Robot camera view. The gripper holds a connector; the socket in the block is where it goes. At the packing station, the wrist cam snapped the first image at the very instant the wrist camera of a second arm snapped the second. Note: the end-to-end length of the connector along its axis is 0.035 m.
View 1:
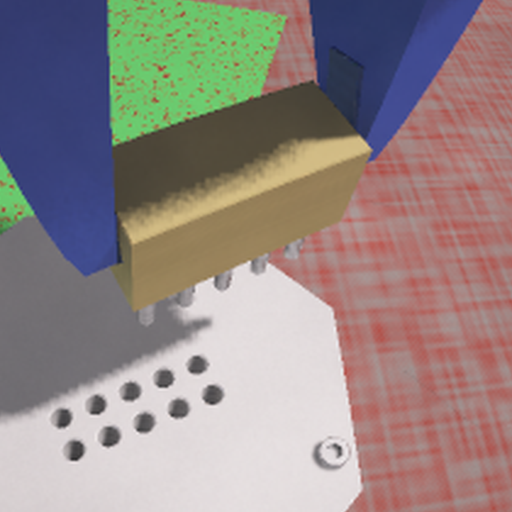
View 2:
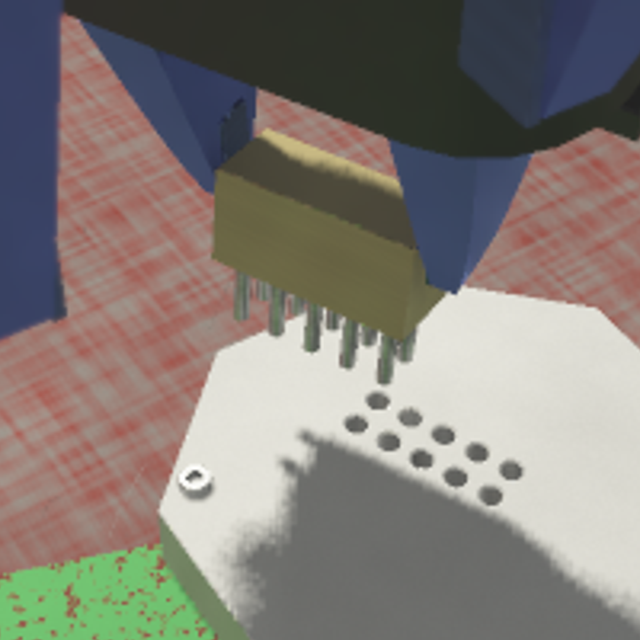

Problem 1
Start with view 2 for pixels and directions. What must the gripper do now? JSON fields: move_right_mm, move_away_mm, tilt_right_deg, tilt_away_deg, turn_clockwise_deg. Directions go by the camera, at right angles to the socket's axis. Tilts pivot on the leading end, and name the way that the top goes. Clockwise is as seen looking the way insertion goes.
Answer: {"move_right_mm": 23.1, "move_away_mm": -3.4, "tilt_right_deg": -3, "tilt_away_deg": -7, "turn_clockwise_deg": 4}
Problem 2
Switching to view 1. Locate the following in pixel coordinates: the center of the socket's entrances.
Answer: (136, 406)
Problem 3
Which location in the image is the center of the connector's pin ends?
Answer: (211, 267)
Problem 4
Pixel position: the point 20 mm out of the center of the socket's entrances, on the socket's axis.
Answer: (128, 361)
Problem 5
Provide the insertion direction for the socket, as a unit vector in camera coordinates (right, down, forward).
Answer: [-0.04, 0.56, 0.83]
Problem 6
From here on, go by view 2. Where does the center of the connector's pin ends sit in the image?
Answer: (321, 337)
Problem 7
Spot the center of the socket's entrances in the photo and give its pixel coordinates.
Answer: (433, 446)
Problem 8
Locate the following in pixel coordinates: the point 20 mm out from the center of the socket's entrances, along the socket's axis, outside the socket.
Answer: (439, 378)
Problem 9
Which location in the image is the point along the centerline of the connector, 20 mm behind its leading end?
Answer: (330, 253)
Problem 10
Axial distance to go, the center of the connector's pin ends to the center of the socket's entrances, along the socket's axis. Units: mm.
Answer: 26.3 mm
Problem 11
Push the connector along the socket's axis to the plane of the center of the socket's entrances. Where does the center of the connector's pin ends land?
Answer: (320, 427)
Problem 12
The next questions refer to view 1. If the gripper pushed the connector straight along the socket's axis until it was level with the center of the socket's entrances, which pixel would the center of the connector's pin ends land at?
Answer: (208, 336)
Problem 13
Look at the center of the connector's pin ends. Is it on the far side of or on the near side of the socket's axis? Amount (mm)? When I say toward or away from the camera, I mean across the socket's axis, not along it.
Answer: 16.3 mm to the far side
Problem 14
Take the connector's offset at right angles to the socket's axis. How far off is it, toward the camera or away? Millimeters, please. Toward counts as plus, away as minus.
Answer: -16.3 mm
